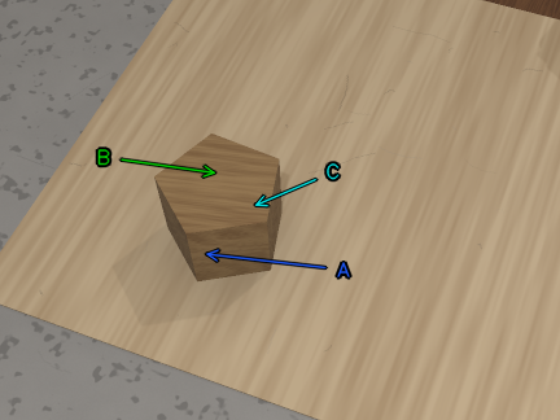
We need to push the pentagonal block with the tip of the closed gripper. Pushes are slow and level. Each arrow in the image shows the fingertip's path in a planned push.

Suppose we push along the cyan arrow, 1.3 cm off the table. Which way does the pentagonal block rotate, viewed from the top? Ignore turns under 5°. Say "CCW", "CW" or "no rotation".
no rotation
